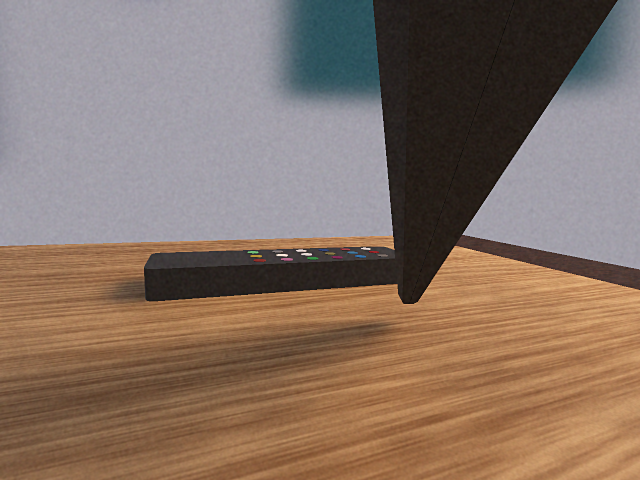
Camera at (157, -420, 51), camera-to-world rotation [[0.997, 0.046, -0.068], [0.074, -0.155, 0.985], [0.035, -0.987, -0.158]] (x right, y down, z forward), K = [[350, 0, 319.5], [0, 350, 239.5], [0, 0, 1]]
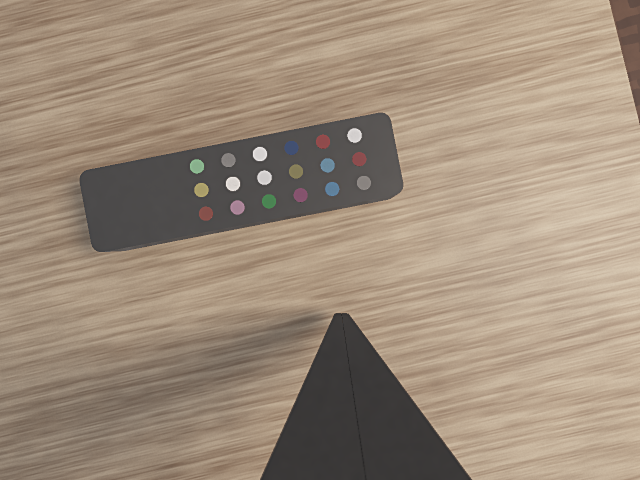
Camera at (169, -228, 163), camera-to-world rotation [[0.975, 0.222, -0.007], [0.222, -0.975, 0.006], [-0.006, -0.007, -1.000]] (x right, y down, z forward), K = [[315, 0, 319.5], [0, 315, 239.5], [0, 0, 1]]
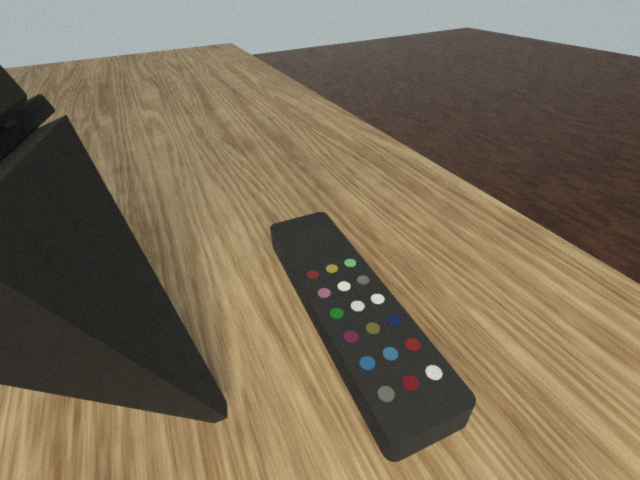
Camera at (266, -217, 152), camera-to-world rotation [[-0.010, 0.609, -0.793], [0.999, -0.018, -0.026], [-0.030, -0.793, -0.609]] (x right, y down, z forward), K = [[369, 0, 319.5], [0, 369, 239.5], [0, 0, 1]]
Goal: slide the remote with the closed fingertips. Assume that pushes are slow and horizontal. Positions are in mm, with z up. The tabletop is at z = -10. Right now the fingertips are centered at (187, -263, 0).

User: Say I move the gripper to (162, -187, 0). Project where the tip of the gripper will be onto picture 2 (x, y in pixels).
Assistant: (327, 162)

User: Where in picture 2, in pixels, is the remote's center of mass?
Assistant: (245, 185)

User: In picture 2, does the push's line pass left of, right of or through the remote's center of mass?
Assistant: Right of it

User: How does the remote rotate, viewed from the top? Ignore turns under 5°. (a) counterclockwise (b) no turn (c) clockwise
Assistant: a
